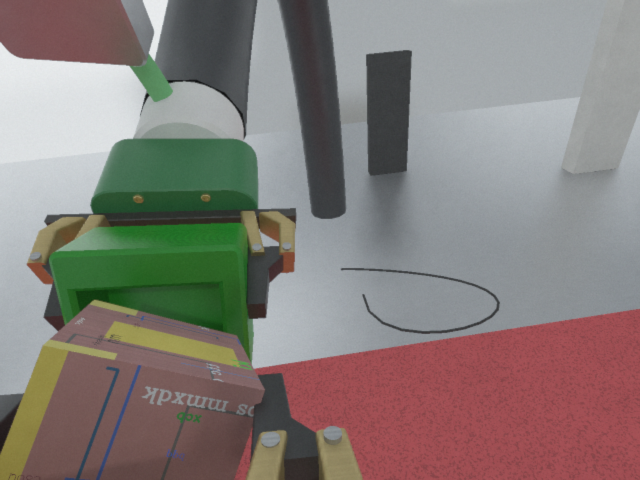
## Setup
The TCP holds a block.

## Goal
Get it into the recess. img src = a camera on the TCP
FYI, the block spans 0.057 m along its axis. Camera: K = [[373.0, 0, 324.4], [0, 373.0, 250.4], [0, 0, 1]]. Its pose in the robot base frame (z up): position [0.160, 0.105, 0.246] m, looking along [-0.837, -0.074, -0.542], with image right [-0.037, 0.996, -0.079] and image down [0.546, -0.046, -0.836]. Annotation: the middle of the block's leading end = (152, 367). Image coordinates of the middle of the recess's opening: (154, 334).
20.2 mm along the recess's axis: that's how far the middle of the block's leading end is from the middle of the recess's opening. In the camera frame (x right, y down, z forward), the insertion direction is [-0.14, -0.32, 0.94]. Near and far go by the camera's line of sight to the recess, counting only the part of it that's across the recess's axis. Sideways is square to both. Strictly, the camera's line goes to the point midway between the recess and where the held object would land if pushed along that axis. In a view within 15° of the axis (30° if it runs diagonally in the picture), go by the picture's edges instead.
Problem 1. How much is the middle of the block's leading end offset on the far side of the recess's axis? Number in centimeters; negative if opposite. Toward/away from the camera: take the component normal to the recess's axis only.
0.08
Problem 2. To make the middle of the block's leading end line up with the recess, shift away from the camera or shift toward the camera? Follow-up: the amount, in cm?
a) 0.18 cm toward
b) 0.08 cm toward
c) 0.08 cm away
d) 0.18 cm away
b
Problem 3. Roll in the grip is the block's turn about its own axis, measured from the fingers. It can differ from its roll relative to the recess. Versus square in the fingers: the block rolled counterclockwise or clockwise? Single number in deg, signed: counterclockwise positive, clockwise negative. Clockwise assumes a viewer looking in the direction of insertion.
-22
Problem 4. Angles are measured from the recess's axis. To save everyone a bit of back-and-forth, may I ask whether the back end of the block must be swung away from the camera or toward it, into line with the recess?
Away
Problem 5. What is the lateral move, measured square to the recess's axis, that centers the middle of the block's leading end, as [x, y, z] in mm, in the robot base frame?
[-0.1, -3.7, 3.6]
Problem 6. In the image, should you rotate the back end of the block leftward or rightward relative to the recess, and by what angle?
Leftward, 5°
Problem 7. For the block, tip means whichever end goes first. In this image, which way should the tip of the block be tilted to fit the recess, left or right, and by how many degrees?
Right, 5 degrees
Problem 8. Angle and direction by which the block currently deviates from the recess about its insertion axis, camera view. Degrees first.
24° clockwise
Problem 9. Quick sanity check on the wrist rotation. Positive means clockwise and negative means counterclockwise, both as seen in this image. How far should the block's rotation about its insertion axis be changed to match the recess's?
-24°
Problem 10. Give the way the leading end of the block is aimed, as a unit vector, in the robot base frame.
[-0.80, -0.43, -0.42]
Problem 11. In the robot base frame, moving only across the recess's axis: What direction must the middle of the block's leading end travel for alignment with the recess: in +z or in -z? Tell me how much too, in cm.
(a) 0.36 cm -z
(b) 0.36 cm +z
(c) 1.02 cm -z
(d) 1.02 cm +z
b
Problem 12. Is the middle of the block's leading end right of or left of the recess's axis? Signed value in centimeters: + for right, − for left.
0.51
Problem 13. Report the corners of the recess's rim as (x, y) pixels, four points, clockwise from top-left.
(72, 293), (218, 285), (226, 370), (93, 381)
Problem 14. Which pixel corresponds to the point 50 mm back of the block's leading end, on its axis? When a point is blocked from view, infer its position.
(139, 433)
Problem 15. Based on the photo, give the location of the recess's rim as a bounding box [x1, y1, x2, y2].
[72, 285, 226, 381]
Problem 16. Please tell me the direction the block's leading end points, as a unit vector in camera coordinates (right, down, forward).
[-0.36, -0.06, 0.93]
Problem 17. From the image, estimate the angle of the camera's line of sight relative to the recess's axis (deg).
34 degrees
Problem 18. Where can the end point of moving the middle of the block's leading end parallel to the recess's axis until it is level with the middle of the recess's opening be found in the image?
(165, 340)
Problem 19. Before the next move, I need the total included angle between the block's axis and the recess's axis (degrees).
20 degrees
